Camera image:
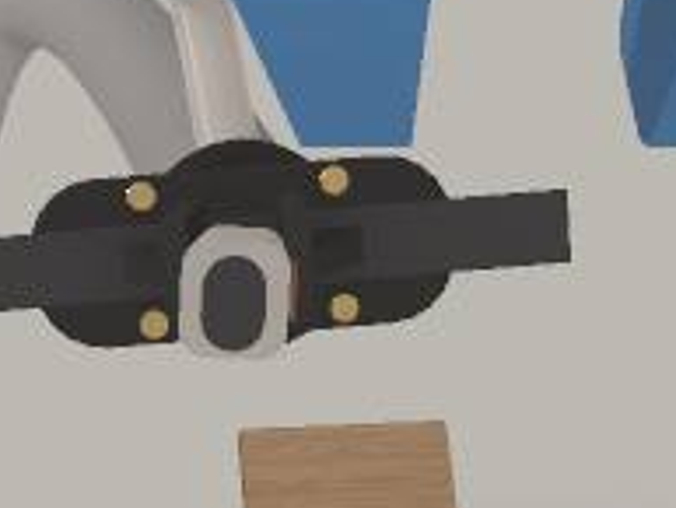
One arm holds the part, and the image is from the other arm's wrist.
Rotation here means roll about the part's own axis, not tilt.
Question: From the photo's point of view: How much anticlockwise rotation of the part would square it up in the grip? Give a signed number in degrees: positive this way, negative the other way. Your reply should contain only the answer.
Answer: +8
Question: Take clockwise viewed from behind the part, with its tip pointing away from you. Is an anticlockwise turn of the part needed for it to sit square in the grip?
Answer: no
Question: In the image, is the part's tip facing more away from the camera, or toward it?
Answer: toward
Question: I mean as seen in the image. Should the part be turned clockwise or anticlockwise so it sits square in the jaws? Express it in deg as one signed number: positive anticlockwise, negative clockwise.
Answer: +8
